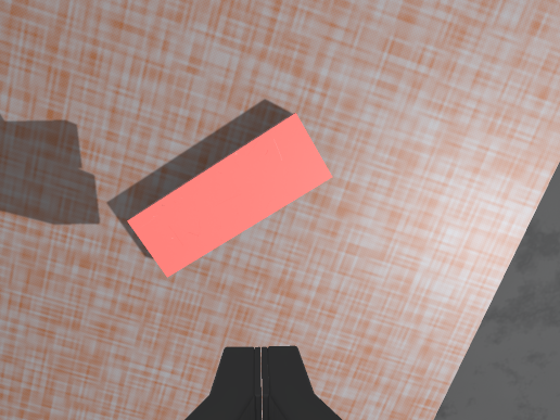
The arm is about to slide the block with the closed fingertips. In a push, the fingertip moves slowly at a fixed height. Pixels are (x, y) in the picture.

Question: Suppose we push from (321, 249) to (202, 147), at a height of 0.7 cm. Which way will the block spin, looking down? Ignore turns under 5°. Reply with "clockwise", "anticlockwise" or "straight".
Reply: anticlockwise
